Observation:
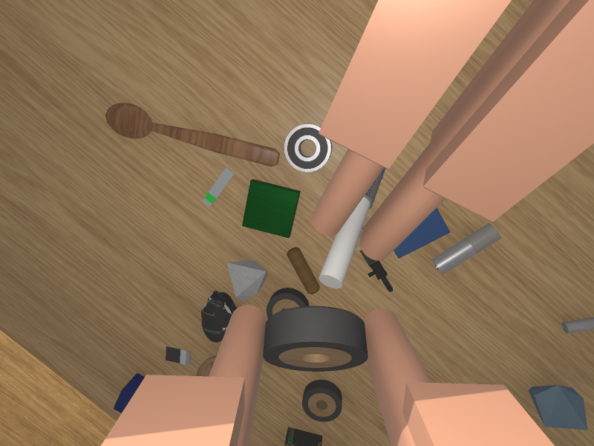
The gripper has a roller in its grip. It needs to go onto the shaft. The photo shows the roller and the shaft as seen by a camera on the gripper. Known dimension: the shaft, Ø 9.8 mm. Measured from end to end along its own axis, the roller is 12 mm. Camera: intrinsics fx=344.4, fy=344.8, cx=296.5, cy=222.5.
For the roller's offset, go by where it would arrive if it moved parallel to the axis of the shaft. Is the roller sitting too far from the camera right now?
Yes
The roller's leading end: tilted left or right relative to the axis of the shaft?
Left
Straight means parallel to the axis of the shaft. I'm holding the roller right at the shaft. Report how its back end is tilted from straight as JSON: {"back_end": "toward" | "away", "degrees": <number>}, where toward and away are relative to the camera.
{"back_end": "toward", "degrees": 3}
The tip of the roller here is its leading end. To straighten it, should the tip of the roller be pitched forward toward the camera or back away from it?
The tip should be pitched forward toward the camera.
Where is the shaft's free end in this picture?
(330, 281)
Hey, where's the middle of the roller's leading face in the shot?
(314, 324)
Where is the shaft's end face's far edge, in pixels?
(328, 286)
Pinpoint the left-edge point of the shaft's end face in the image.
(318, 277)
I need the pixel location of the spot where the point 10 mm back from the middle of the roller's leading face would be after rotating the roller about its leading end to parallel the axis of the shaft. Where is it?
(305, 350)
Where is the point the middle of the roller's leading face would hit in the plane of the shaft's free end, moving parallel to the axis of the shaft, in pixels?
(330, 283)
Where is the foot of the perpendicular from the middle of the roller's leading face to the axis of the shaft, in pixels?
(314, 323)
